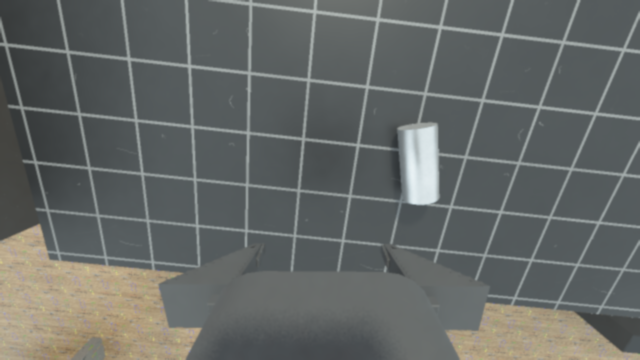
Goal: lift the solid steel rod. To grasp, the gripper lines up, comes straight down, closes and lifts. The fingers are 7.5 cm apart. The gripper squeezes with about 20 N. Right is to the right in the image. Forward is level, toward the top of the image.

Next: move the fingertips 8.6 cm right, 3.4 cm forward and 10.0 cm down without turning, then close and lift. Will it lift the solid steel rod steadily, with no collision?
Yes
